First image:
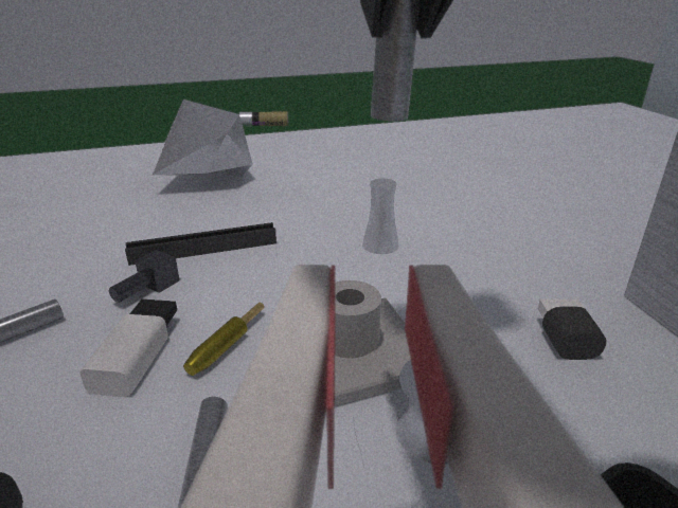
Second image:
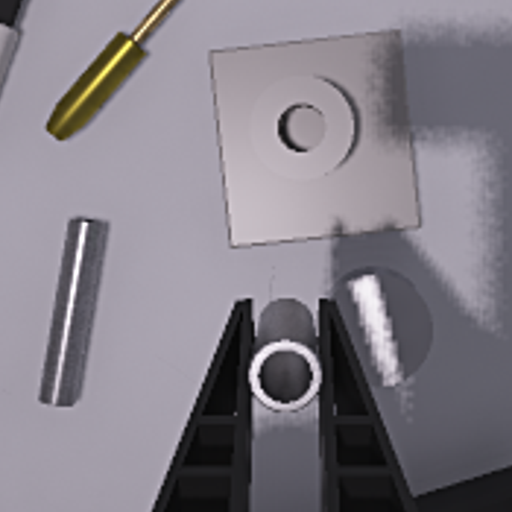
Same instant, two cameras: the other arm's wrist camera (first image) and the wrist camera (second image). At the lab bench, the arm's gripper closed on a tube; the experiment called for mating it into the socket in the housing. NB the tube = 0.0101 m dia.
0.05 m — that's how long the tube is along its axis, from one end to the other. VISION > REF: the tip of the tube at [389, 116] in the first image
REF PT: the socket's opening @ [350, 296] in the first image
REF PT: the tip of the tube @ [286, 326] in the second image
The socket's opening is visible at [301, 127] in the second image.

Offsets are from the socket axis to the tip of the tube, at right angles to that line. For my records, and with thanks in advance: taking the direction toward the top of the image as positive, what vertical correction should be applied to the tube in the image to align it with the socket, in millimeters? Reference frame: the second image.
+37.8 mm

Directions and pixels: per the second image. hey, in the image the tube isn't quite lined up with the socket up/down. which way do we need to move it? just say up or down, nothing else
up

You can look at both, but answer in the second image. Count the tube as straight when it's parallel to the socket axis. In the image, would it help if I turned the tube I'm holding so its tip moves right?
Yes

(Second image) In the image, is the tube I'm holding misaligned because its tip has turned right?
No
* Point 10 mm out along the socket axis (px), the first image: [350, 276]
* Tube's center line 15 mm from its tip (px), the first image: [394, 57]
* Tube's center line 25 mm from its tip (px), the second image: [285, 347]
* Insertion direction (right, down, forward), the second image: [0.04, -0.02, 1.00]
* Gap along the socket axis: 84.0 mm
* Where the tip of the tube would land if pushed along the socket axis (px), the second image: [302, 280]
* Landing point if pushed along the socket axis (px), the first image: [378, 355]
